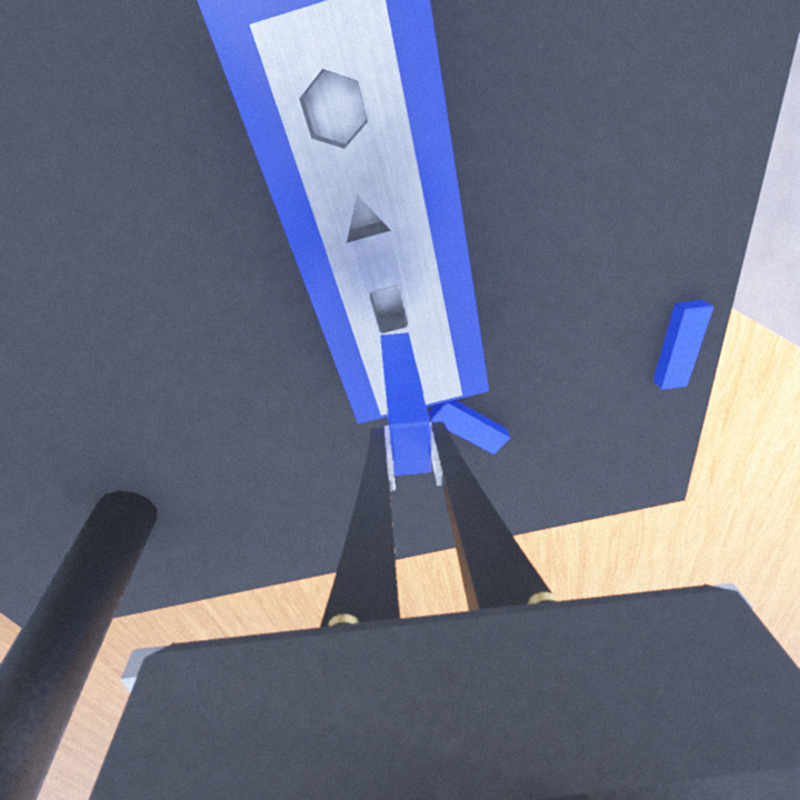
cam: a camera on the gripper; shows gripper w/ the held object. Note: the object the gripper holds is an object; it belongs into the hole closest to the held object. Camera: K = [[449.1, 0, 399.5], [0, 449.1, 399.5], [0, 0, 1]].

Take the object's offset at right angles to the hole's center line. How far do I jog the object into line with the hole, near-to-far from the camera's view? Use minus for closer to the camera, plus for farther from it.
-2 mm

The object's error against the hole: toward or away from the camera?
Away

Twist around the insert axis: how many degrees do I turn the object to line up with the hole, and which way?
10.3°, counterclockwise

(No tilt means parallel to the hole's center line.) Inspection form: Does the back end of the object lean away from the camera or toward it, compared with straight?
The back end leans 2.3° toward the camera.

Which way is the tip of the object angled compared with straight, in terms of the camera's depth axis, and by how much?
Away from the camera, 2.3°
